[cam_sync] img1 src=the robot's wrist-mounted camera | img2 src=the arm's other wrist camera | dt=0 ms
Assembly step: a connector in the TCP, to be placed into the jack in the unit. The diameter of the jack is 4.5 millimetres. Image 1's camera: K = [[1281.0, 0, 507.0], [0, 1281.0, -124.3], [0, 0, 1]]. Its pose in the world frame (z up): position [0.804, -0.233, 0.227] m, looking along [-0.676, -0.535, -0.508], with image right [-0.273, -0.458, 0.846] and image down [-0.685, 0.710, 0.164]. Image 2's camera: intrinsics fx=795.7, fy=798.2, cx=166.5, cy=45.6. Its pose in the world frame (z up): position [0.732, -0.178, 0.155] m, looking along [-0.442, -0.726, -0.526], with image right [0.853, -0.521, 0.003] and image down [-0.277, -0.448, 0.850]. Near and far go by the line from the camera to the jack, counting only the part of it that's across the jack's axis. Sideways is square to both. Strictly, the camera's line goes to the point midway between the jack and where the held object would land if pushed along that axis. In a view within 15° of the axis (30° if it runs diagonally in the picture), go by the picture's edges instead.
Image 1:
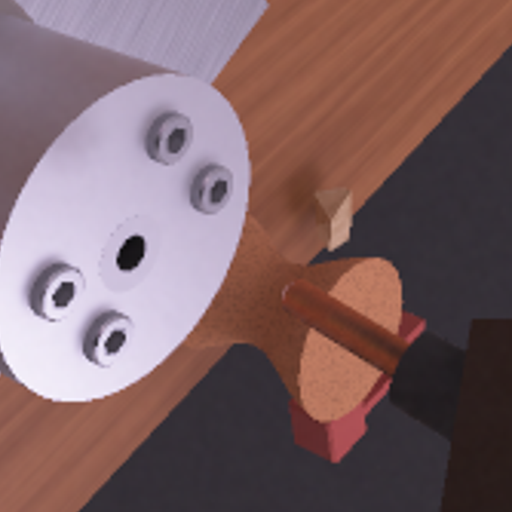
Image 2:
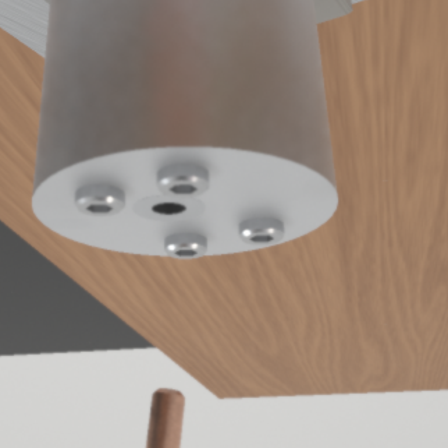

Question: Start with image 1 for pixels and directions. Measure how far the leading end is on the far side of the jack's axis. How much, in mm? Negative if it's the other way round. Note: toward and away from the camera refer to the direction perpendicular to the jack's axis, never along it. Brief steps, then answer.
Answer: Image 1: leading end at (290, 292), jack at (131, 253)
Image 2: leading end at (169, 390), jack at (168, 208)
Let g be the gap along the axis, d the offset away from image 1's camera, and s the offset downward in image 1
s ≈ -3.1 mm
In image 1 it looks 18.0 mm out along the axis: 0.76 g + 0.65 d + 0.01 s = 18.0
In image 2 it looks 0.0 mm across the axis (right is positive): -0.7 d - 0.71 s = 0.0
Solving: g = 21.0 mm, d = 3.1 mm
So: 3.1
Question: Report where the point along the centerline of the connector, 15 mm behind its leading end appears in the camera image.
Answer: (392, 355)
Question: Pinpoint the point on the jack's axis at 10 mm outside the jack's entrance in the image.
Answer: (191, 280)
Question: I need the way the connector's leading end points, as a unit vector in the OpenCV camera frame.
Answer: [-0.82, -0.29, 0.49]
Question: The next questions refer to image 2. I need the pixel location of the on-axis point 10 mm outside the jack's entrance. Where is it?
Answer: (169, 286)
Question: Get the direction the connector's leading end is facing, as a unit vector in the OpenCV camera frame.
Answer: [0.12, -0.83, 0.55]
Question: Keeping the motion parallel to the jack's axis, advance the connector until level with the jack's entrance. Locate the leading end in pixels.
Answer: (168, 219)
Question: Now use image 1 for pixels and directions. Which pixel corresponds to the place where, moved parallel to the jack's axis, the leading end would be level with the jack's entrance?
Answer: (158, 235)
